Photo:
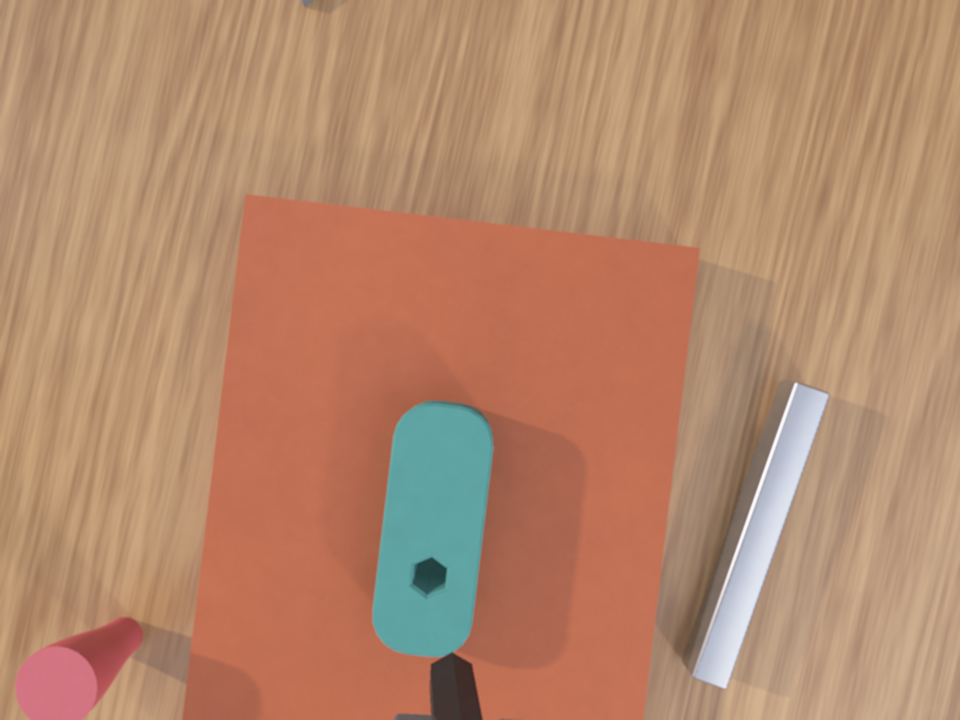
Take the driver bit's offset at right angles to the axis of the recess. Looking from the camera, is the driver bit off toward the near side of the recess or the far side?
Far side

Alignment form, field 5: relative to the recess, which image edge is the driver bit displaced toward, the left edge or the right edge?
Right edge

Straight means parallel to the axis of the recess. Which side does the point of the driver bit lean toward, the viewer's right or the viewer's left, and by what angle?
The viewer's left, 7°

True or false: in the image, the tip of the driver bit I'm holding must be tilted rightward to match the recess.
True

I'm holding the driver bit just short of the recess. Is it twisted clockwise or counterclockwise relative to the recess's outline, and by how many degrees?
Counterclockwise, 4 degrees.

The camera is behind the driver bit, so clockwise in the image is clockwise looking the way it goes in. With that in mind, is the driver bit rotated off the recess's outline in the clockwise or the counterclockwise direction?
It's rotated off in the counterclockwise direction.
